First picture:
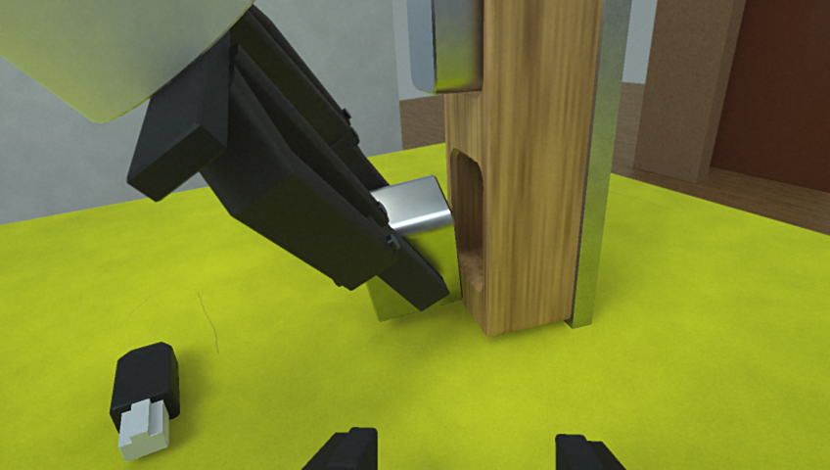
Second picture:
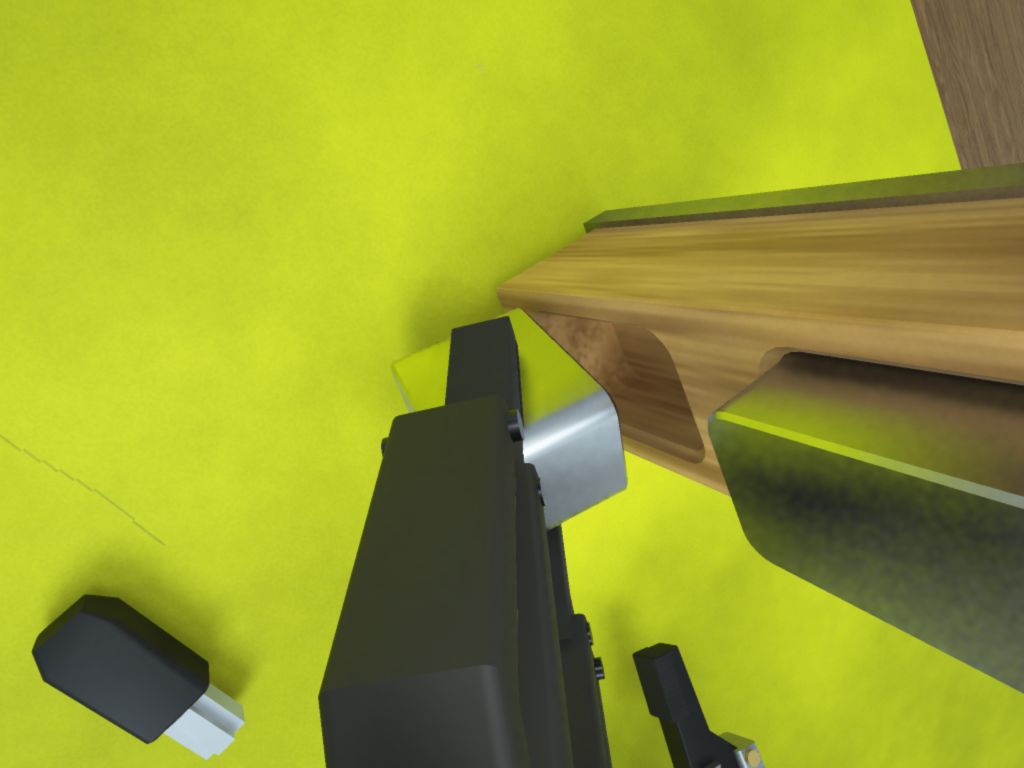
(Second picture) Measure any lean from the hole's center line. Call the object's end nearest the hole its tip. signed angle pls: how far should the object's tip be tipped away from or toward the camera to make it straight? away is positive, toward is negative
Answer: +4.9°
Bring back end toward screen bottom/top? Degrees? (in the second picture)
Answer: Toward screen bottom, 8.7°
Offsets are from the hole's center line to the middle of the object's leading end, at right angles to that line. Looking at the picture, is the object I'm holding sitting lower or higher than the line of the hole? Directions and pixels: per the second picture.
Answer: higher
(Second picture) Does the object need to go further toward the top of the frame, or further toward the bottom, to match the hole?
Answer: Further toward the bottom
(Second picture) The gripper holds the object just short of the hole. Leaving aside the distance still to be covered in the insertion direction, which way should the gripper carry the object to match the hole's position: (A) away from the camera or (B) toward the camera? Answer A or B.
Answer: B
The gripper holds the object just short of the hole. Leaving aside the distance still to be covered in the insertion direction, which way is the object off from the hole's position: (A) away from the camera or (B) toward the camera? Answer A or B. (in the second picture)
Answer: A
